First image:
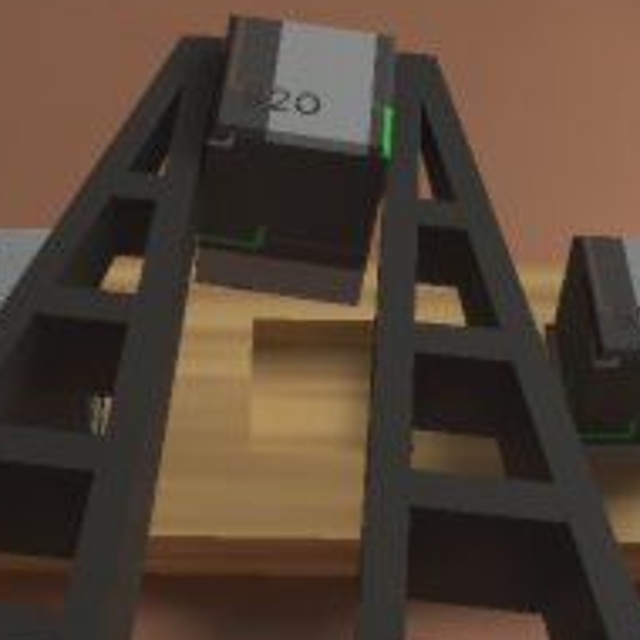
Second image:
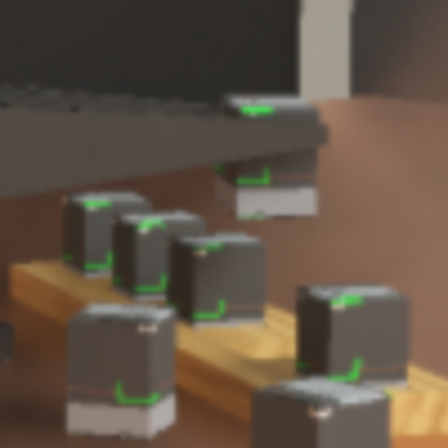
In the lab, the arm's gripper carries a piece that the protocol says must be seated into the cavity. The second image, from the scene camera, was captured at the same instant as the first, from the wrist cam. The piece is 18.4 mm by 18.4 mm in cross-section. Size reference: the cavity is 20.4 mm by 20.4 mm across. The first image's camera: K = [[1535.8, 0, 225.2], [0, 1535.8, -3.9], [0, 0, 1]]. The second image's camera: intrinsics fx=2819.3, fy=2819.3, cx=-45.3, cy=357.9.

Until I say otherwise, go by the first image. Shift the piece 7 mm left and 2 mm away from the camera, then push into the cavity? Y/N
No. That move goes the wrong way. Swing the piece's top 4° left, pivoting on its bottom. Twist it 6° counterclockwise, as seen from its top. Move the piece 7 mm right and 2 mm away from the camera. Then guide it straight in.
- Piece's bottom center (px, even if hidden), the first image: (282, 236)
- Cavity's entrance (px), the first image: (329, 383)
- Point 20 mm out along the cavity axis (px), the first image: (337, 286)
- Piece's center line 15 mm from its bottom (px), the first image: (296, 147)
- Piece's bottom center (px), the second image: (263, 211)
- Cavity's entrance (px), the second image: (279, 348)
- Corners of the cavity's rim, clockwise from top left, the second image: (221, 342), (302, 338), (338, 353), (255, 358)
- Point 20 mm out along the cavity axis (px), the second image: (281, 262)
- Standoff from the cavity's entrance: 31 mm
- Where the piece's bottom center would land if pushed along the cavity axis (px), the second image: (261, 343)
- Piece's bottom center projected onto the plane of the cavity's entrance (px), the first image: (277, 393)
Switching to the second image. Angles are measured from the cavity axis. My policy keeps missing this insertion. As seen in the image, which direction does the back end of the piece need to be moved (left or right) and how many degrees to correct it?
Left, 2 degrees
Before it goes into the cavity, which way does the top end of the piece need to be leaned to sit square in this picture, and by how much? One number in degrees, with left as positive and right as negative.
2°
